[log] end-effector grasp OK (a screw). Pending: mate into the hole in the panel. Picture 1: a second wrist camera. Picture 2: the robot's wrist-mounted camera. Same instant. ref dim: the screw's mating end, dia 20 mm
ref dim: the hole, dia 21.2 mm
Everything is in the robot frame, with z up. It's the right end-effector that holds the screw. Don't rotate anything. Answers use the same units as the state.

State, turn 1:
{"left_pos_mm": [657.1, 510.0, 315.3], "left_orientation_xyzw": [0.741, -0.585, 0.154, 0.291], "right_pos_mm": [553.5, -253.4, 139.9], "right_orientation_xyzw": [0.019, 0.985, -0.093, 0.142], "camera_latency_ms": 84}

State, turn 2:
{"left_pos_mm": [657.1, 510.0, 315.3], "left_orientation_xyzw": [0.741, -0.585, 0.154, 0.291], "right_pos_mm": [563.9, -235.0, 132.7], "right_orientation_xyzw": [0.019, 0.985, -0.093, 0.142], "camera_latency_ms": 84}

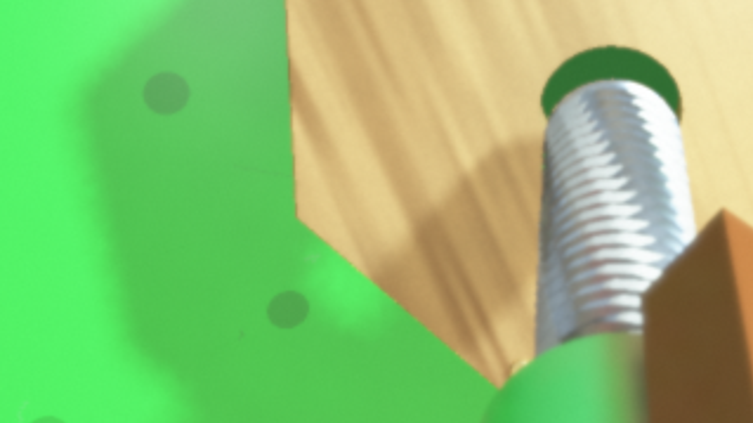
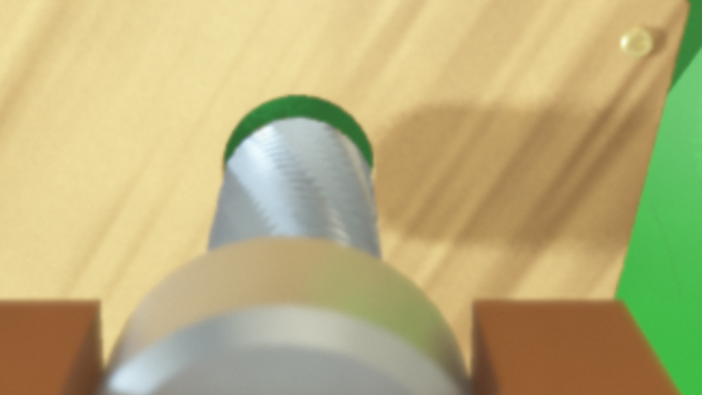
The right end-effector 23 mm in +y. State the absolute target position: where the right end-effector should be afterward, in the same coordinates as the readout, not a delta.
[563.9, -212.0, 132.7]

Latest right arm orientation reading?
[0.019, 0.985, -0.093, 0.142]
